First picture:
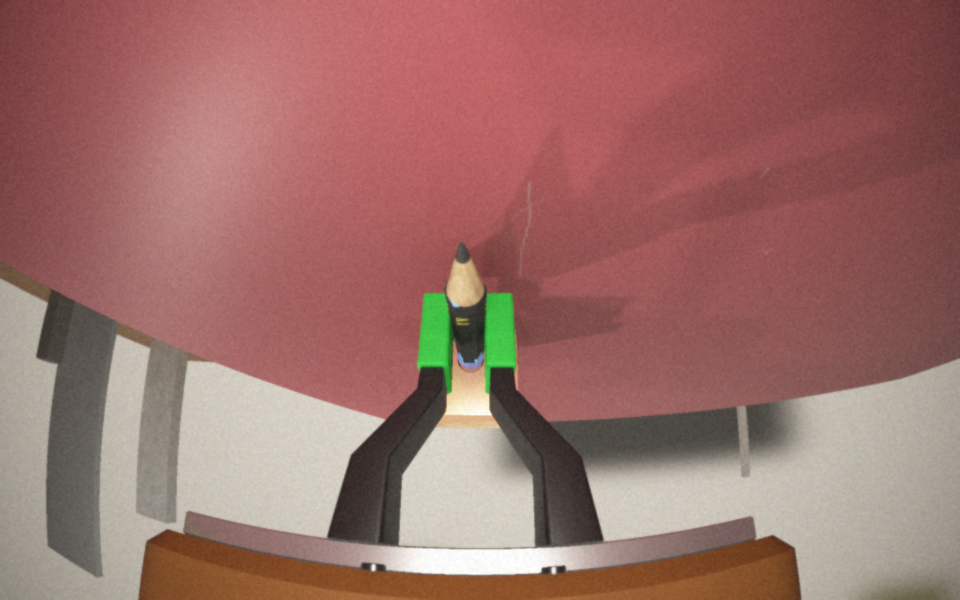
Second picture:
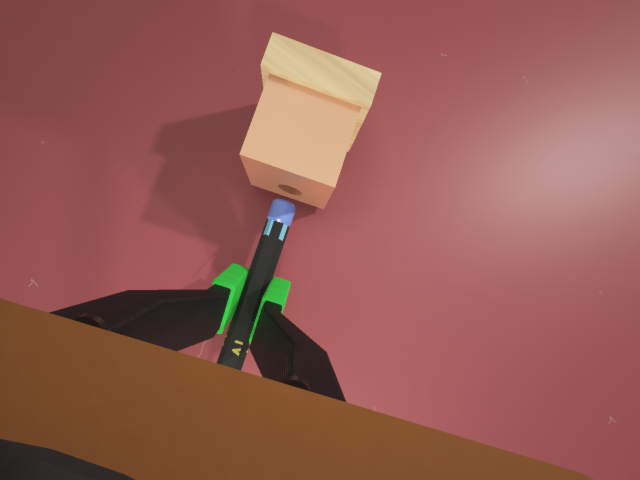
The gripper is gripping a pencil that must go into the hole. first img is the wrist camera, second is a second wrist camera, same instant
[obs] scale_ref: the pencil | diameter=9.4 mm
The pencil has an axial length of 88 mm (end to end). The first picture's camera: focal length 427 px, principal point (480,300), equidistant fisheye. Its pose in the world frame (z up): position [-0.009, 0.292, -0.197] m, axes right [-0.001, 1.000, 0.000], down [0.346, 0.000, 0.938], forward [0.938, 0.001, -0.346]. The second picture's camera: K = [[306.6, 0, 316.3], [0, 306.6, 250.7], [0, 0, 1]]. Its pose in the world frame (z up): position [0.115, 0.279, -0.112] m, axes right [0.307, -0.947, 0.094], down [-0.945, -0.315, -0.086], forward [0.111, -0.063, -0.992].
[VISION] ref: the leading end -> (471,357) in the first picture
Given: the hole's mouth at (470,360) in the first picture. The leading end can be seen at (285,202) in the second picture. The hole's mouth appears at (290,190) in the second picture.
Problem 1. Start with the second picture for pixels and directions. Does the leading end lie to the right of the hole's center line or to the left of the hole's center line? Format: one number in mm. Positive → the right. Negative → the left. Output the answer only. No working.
0
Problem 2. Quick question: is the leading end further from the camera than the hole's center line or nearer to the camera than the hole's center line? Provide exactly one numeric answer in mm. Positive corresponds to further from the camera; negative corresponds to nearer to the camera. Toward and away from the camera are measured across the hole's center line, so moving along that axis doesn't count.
0
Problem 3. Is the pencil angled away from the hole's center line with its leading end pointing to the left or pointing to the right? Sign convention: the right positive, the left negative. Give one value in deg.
0
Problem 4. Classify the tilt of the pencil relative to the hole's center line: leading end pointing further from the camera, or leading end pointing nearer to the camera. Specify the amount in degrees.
0°
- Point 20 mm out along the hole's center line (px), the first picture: (469,347)
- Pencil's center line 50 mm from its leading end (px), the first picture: (467,313)
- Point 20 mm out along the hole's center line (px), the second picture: (273,238)
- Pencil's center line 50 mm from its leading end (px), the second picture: (242,327)
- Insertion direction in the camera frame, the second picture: [0.31, -0.95, 0.11]
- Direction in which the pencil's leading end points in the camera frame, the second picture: [0.31, -0.94, 0.11]
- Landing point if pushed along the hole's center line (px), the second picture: (289,189)
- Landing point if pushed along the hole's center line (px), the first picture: (471,360)
